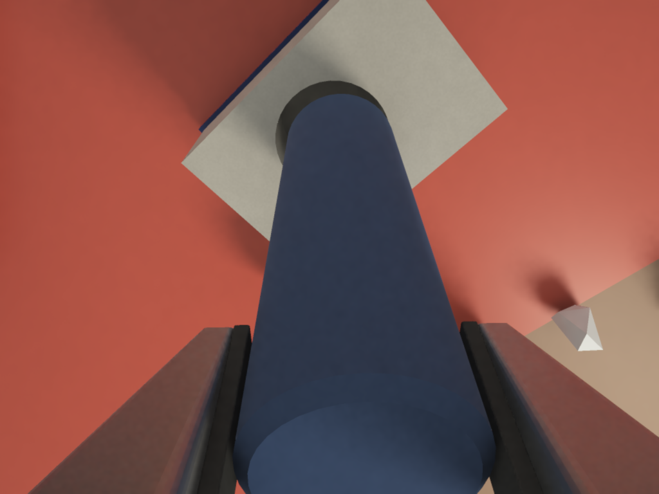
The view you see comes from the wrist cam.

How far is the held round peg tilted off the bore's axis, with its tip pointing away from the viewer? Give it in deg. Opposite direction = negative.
-4

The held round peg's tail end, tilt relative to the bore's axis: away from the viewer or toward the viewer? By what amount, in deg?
4 degrees away

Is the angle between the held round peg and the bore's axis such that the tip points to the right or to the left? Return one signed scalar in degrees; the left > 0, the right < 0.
-3

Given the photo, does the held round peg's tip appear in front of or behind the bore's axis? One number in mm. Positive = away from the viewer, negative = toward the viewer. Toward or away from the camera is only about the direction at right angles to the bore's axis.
1.1

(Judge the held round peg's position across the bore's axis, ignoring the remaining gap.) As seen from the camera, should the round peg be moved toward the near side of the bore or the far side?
near

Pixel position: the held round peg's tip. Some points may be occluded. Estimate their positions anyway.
[340, 145]

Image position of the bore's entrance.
[333, 140]

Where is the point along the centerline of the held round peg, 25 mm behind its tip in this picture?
[342, 181]

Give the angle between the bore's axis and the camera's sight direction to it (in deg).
16

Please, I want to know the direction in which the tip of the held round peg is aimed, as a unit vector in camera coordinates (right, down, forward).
[-0.01, -0.53, 0.85]

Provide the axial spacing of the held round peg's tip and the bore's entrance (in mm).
2.6

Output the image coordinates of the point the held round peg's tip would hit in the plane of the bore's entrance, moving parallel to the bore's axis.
[339, 142]
